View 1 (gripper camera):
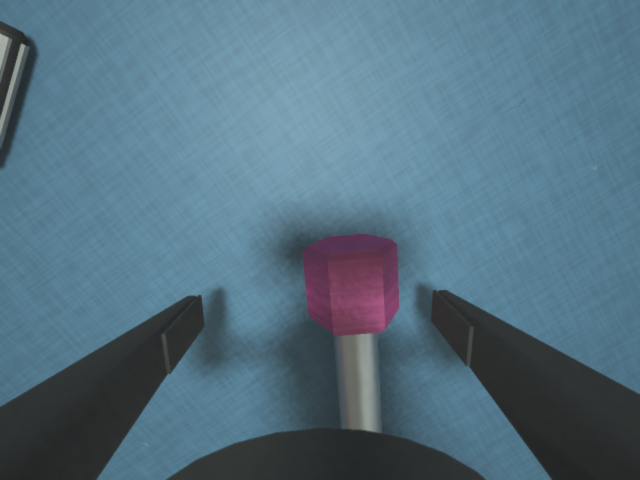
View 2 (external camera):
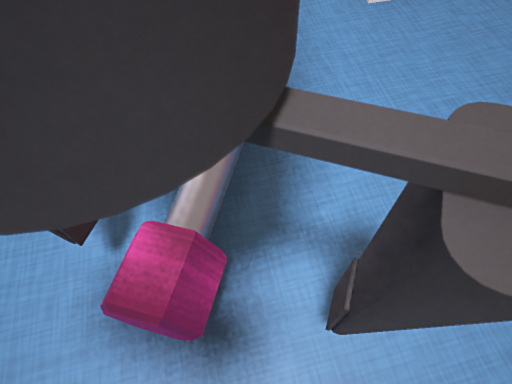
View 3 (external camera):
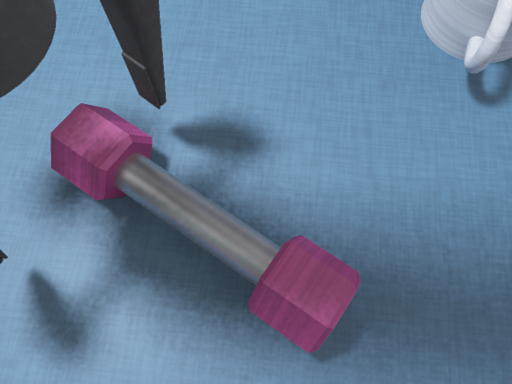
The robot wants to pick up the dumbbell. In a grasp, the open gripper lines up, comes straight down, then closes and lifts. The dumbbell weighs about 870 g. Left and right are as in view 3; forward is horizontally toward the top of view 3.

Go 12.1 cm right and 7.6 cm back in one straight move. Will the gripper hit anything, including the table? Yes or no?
No
